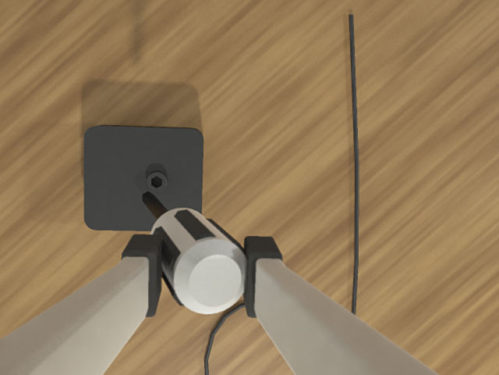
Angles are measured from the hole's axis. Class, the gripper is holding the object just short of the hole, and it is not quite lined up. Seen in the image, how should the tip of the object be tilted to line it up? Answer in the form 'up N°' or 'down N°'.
down 2°

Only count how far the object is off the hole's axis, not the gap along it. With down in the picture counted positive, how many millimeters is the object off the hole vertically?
2.6 mm

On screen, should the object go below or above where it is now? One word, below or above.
above

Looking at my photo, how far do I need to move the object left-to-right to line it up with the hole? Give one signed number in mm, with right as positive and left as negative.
+1.3 mm

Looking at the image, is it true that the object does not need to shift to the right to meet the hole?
No

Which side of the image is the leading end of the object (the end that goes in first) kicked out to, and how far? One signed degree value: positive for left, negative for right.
15°

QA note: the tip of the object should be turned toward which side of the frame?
Right

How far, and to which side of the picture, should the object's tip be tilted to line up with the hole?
15° to the right
